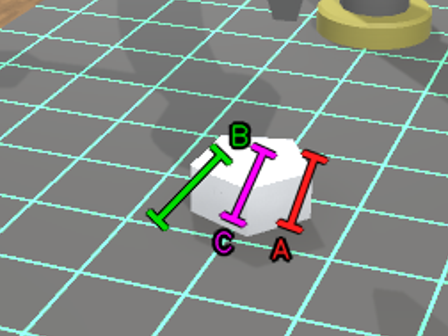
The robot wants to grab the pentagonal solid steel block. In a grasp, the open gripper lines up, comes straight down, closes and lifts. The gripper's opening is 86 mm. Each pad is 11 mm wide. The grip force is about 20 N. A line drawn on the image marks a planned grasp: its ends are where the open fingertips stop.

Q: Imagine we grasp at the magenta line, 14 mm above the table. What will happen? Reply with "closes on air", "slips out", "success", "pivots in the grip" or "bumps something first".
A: success
